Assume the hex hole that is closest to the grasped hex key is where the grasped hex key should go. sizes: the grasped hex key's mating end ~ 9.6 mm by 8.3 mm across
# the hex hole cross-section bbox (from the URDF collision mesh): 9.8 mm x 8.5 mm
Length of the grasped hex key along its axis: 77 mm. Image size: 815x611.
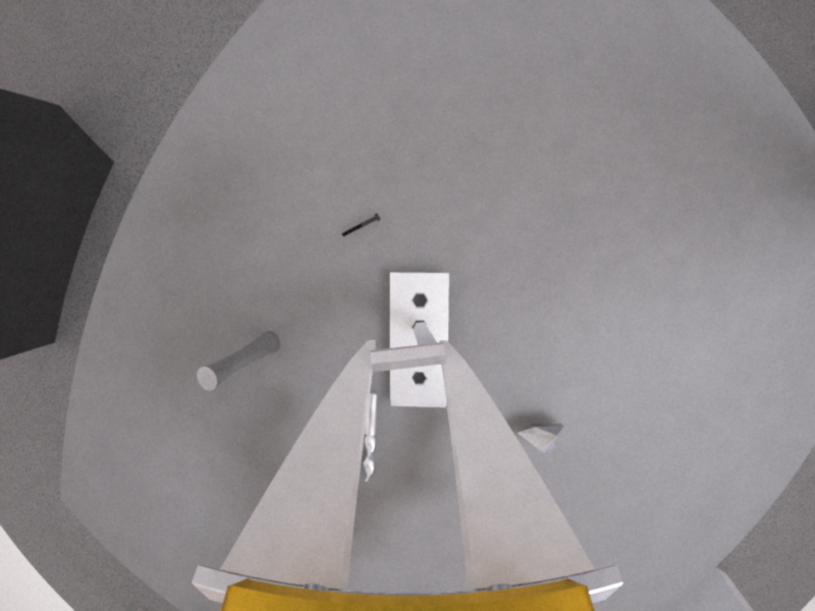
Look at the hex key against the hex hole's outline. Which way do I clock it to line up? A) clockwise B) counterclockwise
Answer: A

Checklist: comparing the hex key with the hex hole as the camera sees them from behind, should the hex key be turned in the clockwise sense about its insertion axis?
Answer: Yes

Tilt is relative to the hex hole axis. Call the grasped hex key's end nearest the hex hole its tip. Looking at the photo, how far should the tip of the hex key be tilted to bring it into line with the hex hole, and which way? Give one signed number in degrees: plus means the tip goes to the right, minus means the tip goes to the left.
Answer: 6°

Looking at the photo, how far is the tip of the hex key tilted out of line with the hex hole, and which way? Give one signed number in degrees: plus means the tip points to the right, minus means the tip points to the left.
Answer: -6°

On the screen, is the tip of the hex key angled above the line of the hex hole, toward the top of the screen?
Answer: No

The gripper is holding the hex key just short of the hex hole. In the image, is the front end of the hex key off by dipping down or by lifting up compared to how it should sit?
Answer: down

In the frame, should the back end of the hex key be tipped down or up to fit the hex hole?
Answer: down

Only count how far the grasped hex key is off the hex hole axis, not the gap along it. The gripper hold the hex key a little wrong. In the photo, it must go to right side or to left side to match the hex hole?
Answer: Left side

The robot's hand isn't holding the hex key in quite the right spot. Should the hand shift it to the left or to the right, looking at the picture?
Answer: It should shift it to the left.
